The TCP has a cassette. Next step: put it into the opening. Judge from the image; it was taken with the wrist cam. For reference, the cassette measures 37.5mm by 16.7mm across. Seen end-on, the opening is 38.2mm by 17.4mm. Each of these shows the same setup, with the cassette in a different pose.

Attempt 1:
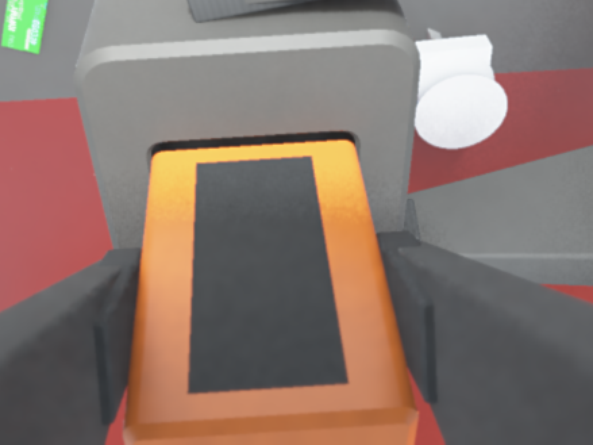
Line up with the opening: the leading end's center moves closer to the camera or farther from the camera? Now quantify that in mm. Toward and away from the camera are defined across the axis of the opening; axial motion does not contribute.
0 mm
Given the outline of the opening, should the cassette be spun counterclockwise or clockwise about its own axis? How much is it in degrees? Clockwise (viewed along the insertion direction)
0°
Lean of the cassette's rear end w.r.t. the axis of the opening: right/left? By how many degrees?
0°
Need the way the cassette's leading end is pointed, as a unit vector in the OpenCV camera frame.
[-0.04, -0.61, 0.79]

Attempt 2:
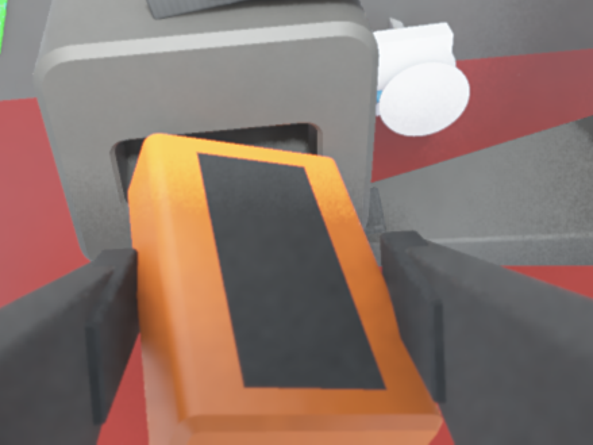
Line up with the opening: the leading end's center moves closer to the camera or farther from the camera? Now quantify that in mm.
0 mm
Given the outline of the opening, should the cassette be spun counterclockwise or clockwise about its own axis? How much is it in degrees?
22° counterclockwise
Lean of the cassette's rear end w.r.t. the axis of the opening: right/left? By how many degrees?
6° right
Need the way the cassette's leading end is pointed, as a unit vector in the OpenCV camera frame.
[-0.19, -0.62, 0.76]

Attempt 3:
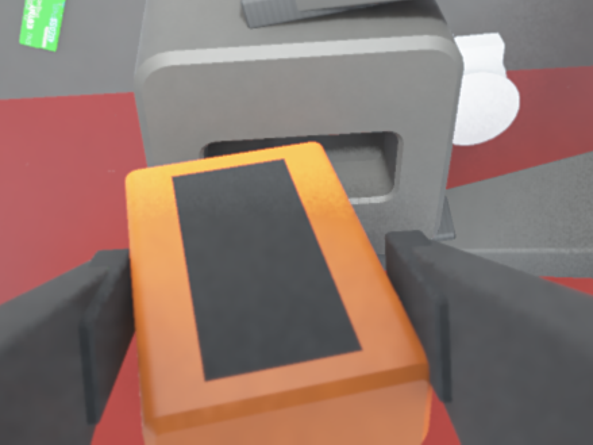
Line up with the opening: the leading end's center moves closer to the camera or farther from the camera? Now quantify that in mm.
2 mm farther
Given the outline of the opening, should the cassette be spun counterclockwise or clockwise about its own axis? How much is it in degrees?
0°
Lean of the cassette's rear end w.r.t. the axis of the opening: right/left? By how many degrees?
9° right
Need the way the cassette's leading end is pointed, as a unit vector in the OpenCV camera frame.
[-0.19, -0.50, 0.84]

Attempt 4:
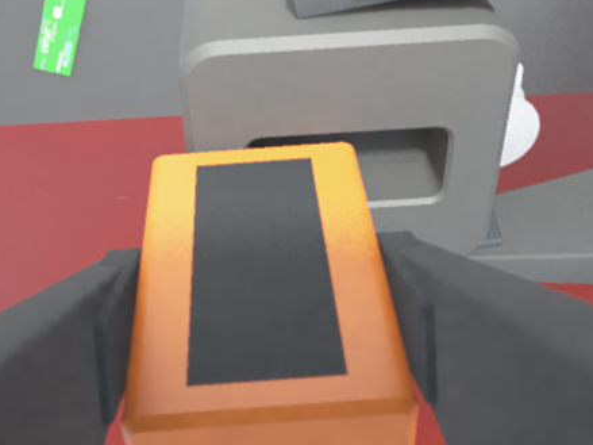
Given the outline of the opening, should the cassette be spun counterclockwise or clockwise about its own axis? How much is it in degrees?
1° clockwise
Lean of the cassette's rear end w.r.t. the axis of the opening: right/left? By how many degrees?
0°
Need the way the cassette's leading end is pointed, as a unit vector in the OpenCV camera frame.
[-0.04, -0.57, 0.82]
